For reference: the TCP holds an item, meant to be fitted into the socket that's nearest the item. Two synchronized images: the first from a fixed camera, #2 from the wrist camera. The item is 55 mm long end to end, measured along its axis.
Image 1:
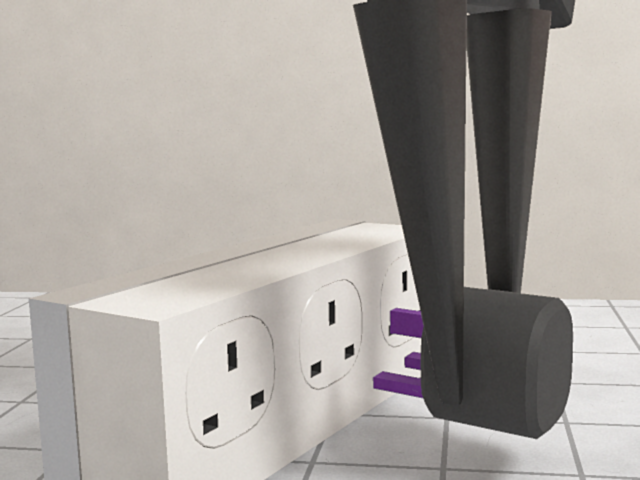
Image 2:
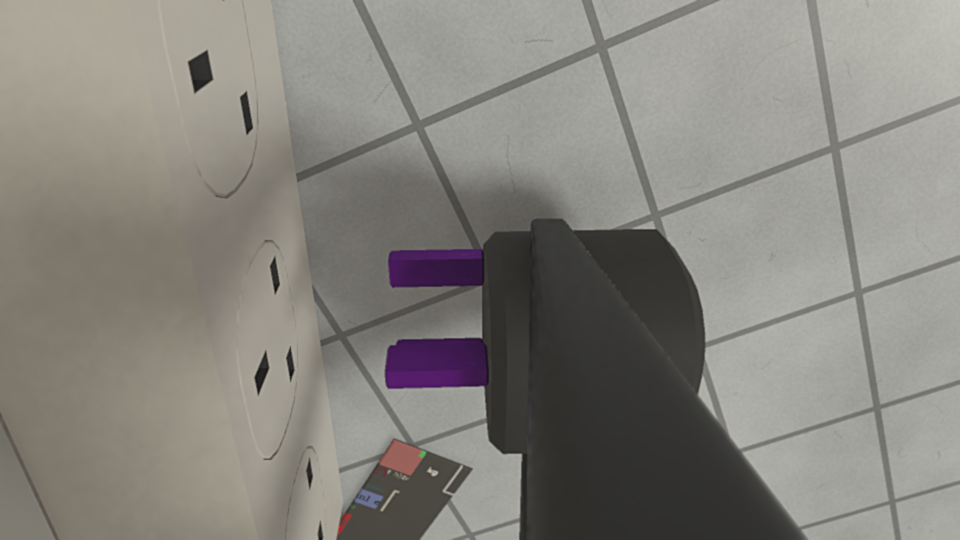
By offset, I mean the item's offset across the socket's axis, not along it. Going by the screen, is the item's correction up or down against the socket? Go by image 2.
The correction is down on the screen.
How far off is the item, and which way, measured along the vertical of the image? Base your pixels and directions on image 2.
0.8 mm toward the top
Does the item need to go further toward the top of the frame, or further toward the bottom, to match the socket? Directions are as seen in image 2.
Further toward the bottom
